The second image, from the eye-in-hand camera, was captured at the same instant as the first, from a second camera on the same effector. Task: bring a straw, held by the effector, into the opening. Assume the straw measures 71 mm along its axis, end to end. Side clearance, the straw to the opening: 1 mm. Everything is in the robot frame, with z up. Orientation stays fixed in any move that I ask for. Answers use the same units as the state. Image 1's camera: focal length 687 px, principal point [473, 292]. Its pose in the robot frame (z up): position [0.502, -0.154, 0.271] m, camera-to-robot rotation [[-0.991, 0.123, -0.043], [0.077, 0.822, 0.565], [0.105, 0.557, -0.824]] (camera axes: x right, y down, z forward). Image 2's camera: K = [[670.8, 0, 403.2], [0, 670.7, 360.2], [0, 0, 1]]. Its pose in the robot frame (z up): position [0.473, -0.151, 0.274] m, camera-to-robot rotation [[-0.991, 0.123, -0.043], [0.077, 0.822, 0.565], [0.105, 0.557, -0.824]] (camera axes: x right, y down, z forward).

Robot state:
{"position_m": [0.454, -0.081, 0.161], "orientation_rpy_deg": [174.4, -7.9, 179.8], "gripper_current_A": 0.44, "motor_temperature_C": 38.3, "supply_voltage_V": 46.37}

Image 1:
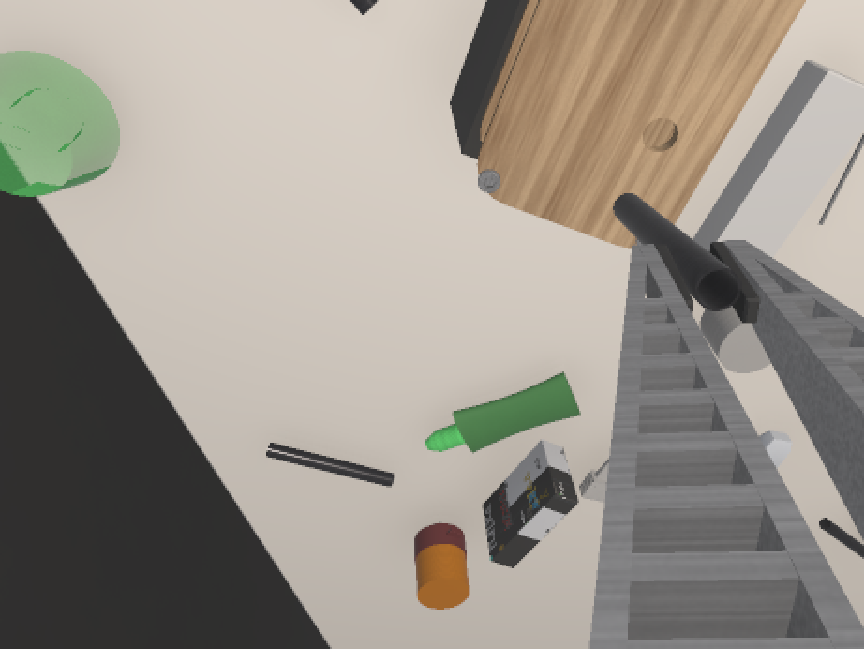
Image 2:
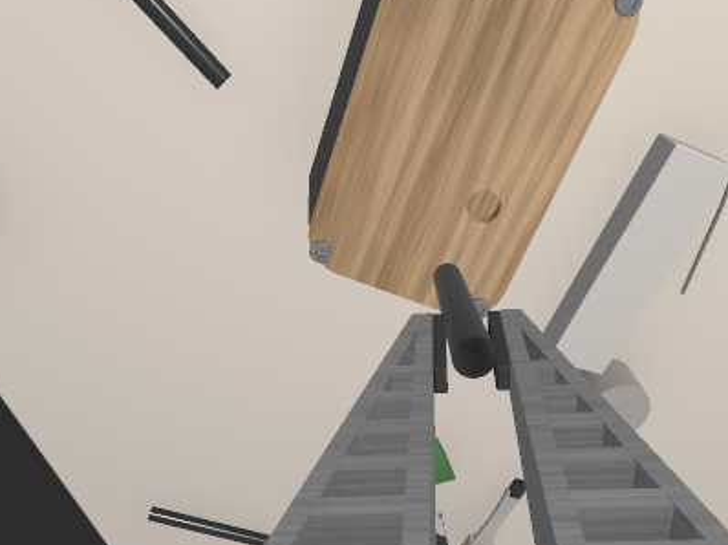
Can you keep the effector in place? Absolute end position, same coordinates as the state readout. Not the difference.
[0.454, -0.081, 0.161]
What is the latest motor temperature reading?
38.3 C
